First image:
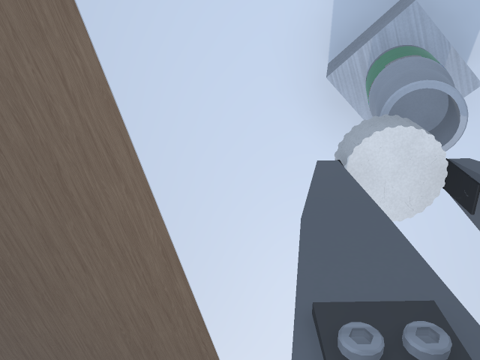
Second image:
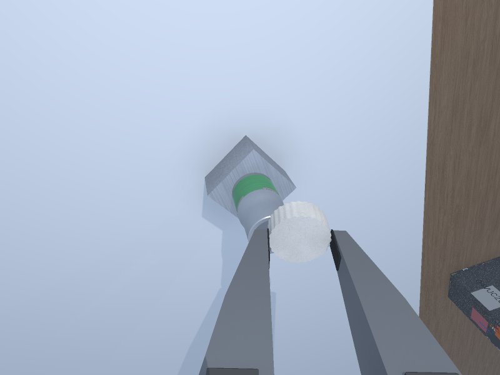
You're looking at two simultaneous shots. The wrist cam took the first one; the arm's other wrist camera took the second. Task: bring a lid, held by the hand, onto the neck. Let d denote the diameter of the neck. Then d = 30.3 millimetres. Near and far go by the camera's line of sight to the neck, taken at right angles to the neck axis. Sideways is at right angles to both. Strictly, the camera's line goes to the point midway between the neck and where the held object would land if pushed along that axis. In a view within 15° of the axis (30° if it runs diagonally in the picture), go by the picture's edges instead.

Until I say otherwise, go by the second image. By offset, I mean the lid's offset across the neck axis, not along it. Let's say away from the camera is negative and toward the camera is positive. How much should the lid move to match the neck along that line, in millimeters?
-6.5 mm
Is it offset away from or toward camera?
Toward
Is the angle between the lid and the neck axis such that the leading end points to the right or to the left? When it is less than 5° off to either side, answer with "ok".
right
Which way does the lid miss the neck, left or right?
right
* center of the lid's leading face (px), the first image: (381, 161)
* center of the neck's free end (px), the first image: (422, 122)
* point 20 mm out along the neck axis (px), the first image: (433, 143)
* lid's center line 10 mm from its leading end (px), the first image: (390, 172)
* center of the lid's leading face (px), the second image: (297, 224)
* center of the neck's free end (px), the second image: (271, 235)
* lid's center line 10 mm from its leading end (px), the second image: (299, 236)
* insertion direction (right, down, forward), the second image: [-0.19, -0.47, 0.86]
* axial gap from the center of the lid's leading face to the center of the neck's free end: 9.0 mm
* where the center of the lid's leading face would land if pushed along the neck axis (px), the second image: (292, 216)
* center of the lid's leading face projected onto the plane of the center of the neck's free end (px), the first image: (379, 151)
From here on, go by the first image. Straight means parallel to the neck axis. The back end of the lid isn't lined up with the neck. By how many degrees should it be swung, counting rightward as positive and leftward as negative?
-13°
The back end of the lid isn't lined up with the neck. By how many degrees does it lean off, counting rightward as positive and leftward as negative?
+13°
